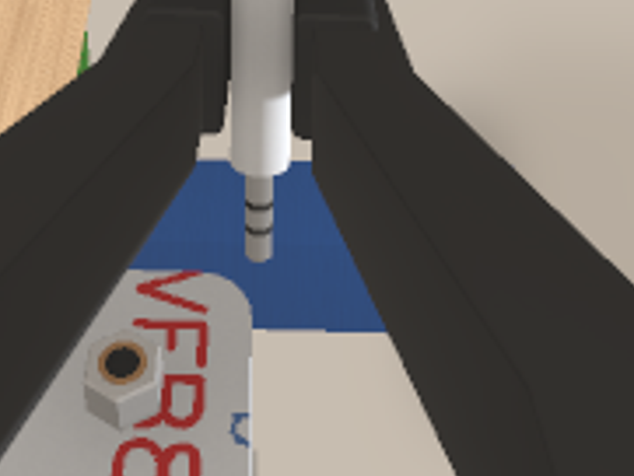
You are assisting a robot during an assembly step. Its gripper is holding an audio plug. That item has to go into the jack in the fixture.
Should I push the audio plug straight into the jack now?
No. Swing the audio plug's tail end 2° to the left and 14° nearer to the camera, pivoting on its leading end. Move the audio plug 0.0176 m to the left and 0.0124 m nearer to the camera. Then guide it straight in.
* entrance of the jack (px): (122, 362)
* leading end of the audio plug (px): (258, 256)
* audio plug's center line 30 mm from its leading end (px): (261, 44)
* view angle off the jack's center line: 36°
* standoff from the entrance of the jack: 0.0028 m
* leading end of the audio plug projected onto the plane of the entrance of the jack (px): (258, 271)
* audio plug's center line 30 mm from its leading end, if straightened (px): (258, 79)
